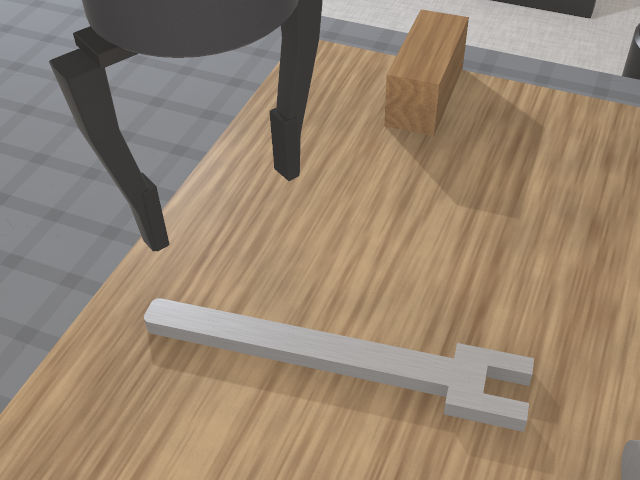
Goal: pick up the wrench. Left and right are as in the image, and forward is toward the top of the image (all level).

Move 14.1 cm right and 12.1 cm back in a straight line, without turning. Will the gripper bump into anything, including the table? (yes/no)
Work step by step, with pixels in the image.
Path of the gripper's tip: (224, 205) to (572, 421)
Height above the table: 11.3 cm to 11.3 cm
Nothing is in the way.
Answer: no
